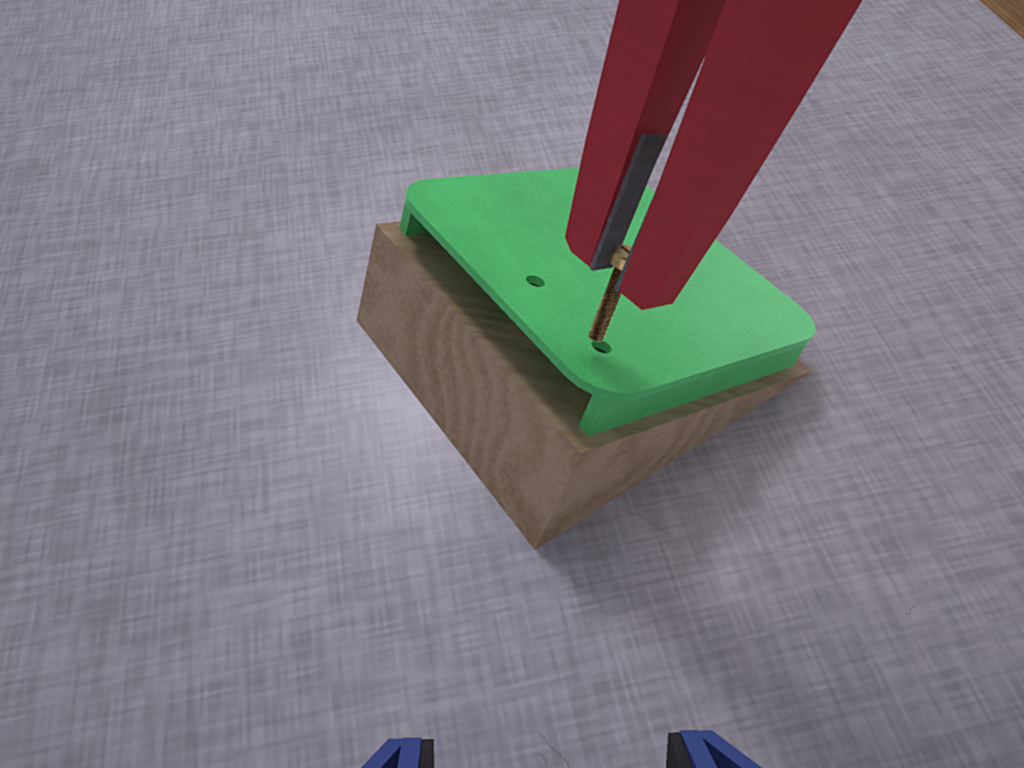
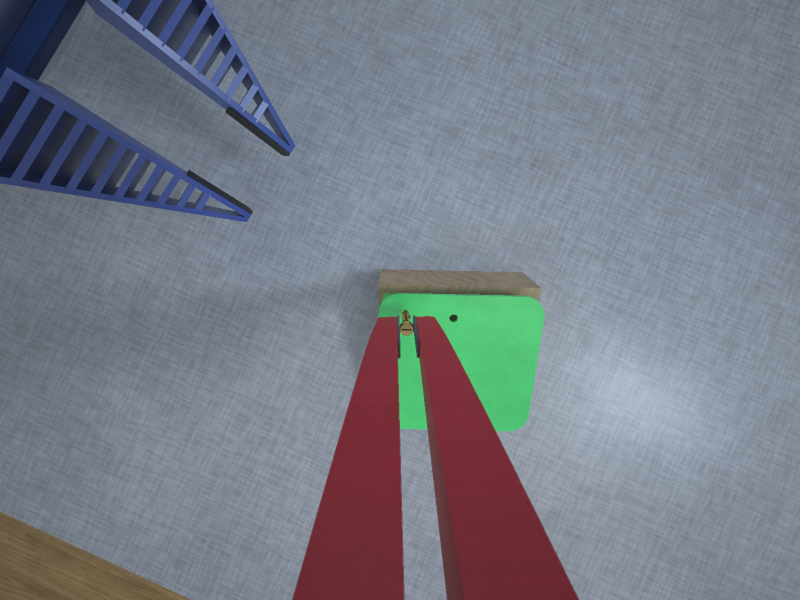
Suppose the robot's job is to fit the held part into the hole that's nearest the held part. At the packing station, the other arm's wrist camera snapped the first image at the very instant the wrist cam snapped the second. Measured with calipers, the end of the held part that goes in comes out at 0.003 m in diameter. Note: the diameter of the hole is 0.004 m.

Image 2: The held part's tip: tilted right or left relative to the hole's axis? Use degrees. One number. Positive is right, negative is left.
-2
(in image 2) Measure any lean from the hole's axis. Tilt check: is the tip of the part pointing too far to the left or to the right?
left
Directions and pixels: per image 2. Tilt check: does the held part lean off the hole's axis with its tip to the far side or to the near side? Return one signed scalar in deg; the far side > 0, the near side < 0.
0
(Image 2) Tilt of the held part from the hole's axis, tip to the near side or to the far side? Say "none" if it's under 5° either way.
none
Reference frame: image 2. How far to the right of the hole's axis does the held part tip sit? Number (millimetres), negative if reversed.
-0.4
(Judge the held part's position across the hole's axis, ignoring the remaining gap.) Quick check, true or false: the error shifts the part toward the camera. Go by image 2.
True
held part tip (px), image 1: (595, 337)
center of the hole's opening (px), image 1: (601, 346)
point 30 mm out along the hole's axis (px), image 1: (661, 208)
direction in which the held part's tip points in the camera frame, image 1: [-0.25, 0.76, 0.60]
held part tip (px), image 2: (405, 312)
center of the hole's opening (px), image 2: (406, 317)
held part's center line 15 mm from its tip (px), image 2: (406, 326)
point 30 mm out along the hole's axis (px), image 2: (406, 347)
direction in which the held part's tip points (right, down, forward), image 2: [-0.02, -0.33, 0.94]
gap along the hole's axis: 3.3 mm
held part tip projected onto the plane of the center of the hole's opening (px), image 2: (405, 310)
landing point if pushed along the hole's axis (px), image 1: (589, 351)
